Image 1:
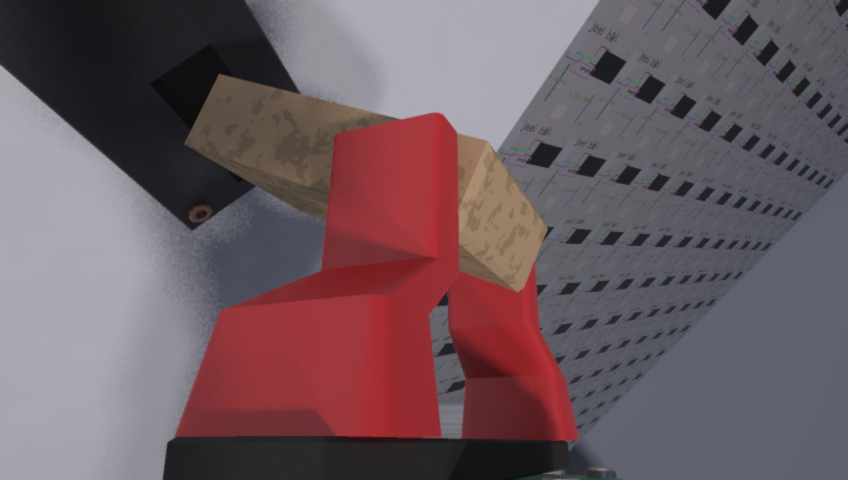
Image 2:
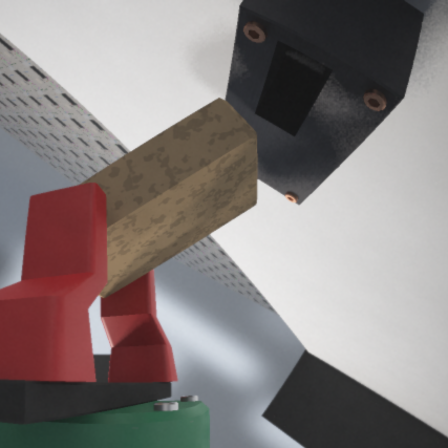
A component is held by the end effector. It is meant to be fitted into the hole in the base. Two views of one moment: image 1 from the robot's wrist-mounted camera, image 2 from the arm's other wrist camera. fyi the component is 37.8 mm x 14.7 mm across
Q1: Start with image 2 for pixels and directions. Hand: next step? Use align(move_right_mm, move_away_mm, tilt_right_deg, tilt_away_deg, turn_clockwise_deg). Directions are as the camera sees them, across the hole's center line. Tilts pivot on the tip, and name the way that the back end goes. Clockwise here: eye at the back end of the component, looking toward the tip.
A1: align(2.6, -6.6, 26, -6, 14)
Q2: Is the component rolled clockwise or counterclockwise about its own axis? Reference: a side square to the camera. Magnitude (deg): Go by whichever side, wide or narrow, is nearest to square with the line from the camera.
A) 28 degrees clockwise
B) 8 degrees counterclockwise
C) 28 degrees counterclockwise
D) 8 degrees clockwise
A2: C
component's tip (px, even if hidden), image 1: (261, 149)
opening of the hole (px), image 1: (225, 120)
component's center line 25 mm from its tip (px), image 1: (351, 179)
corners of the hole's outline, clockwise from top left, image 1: (149, 83), (209, 43), (285, 150), (238, 183)
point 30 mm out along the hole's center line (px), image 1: (279, 198)
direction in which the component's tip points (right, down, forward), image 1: [-0.83, -0.30, 0.47]
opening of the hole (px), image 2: (288, 94)
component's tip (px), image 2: (244, 154)
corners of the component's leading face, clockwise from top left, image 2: (226, 100), (256, 132), (257, 198), (235, 170)
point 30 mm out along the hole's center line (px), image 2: (243, 175)
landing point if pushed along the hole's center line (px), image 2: (274, 100)
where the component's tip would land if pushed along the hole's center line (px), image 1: (222, 95)
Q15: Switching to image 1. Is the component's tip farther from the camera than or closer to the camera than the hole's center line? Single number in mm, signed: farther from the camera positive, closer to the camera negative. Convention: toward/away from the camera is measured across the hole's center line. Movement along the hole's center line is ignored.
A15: -7
